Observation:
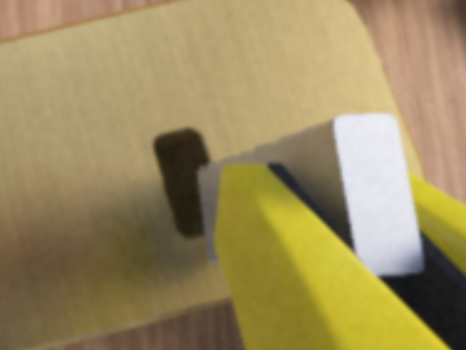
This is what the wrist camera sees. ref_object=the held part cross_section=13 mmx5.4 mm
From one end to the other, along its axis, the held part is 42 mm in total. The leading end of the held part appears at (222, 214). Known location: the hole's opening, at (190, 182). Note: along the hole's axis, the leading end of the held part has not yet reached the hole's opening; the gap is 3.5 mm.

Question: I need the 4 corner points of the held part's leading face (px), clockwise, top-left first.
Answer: (196, 166), (235, 165), (249, 263), (209, 265)

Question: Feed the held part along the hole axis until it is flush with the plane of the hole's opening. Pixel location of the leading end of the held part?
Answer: (215, 215)

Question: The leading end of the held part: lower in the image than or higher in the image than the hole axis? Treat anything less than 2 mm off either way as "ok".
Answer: lower

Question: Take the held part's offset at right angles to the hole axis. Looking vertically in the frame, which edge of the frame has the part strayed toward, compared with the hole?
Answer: The bottom edge

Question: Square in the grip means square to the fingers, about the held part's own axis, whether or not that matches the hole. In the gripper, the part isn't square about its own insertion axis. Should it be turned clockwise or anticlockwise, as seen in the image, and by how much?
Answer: clockwise, 3°

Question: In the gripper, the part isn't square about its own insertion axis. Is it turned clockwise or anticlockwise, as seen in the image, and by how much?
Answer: anticlockwise, 3°

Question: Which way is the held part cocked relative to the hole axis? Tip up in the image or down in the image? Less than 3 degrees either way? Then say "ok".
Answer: ok

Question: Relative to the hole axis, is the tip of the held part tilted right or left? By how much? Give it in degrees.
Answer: left, 2 degrees

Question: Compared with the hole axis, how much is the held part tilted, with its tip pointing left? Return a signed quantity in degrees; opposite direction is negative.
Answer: 2

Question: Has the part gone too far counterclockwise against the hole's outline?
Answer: No

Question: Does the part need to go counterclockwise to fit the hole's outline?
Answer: Yes

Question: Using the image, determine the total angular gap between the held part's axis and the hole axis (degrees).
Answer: 2 degrees
